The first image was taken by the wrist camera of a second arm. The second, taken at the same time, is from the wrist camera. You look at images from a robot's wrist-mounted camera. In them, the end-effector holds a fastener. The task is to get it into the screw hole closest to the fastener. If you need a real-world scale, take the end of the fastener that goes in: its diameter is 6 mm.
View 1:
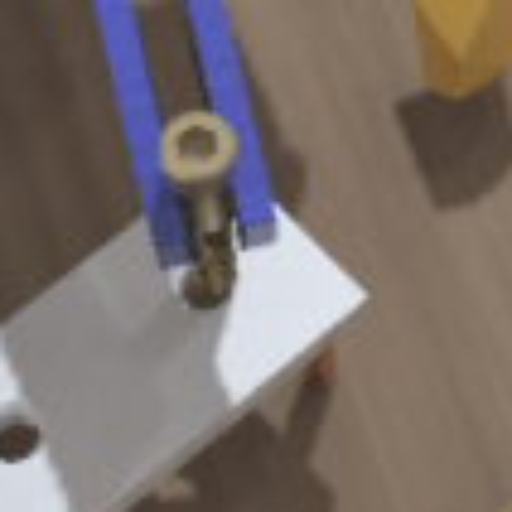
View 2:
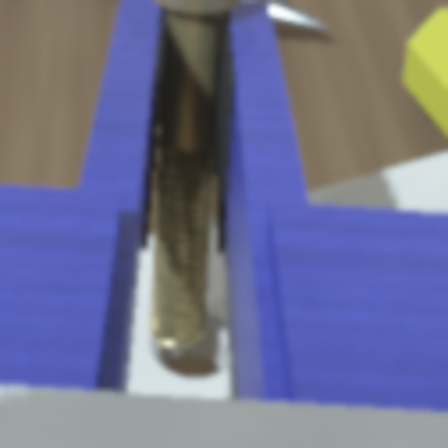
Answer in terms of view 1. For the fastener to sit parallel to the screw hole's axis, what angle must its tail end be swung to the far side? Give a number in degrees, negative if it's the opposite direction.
+6

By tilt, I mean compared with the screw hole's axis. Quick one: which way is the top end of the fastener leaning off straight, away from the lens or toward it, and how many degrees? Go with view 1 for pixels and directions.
Toward the lens, 6°

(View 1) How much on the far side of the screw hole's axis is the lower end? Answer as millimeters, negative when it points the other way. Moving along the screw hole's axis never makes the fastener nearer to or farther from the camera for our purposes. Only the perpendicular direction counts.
0.0

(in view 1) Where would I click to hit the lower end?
x=216, y=274

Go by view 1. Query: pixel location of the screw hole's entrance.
x=203, y=282

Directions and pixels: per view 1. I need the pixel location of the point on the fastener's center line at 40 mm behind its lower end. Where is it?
x=198, y=156

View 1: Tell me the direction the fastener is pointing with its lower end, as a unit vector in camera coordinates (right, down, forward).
[0.04, 0.43, 0.90]

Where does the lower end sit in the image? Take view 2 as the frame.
x=177, y=330

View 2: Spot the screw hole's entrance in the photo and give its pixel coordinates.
x=194, y=344

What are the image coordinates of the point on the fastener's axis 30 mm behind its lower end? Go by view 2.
x=191, y=66

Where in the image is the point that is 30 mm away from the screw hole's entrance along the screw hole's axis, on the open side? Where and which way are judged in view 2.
x=213, y=99

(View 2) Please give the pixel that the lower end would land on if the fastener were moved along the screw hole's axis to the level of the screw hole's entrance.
x=176, y=342

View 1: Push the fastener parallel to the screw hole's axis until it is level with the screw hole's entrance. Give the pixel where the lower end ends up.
x=217, y=279

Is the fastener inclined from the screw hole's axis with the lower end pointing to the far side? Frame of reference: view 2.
No
